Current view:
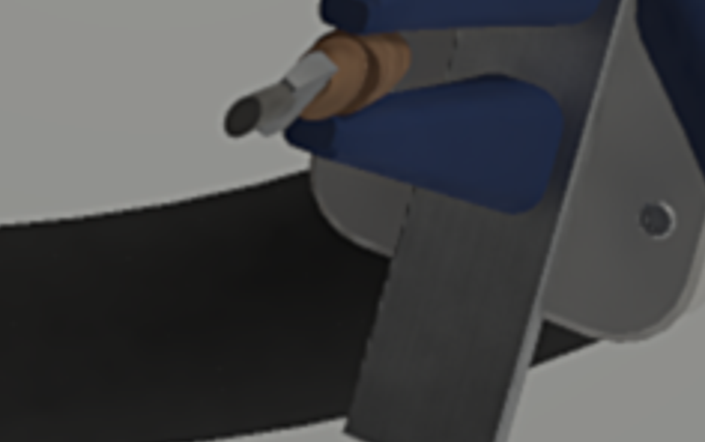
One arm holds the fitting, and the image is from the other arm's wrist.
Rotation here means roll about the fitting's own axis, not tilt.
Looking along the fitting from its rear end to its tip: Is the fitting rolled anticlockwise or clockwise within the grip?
anticlockwise
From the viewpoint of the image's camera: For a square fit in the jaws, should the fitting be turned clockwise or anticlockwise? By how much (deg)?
25° anticlockwise
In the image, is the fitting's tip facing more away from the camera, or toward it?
toward
